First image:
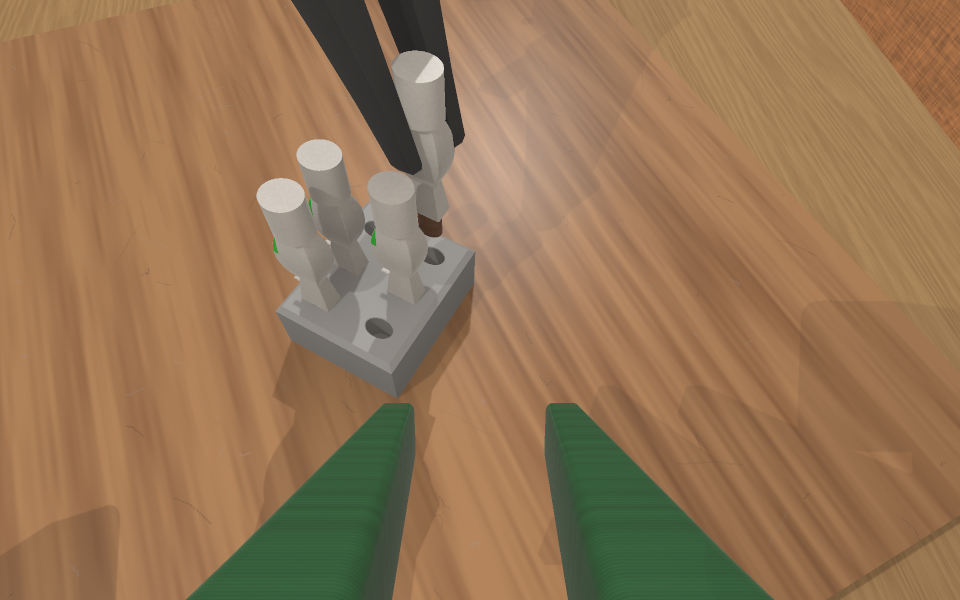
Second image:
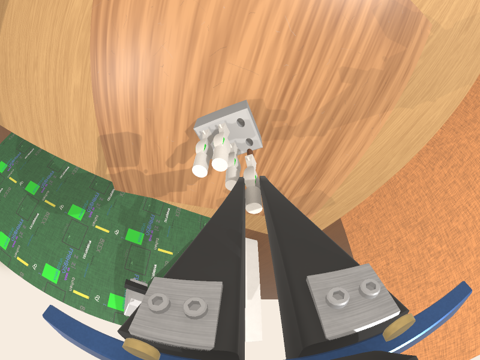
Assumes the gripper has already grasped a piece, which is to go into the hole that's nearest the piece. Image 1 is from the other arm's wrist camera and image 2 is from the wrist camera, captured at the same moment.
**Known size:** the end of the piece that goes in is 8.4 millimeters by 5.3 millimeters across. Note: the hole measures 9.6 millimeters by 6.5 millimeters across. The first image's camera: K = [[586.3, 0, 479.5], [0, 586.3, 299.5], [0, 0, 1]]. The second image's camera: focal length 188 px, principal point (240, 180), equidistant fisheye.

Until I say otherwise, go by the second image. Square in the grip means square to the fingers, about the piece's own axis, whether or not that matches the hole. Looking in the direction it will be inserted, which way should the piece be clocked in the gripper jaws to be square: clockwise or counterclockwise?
Clockwise
